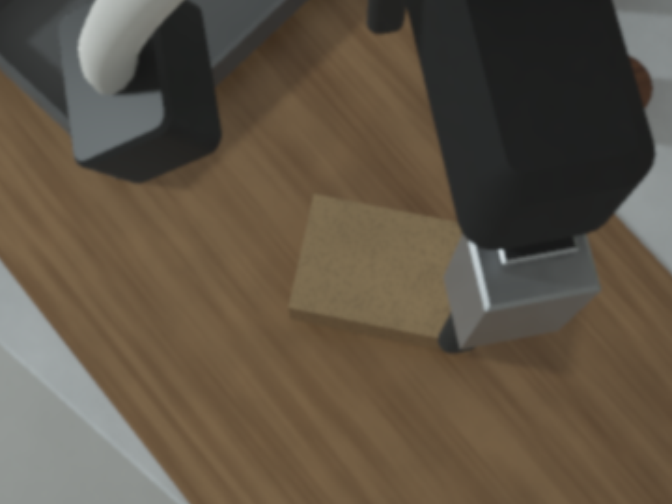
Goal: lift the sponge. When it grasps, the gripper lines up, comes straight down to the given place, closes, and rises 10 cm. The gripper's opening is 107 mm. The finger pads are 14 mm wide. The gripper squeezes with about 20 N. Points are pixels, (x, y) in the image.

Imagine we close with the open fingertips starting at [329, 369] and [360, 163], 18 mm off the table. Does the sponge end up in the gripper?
Yes
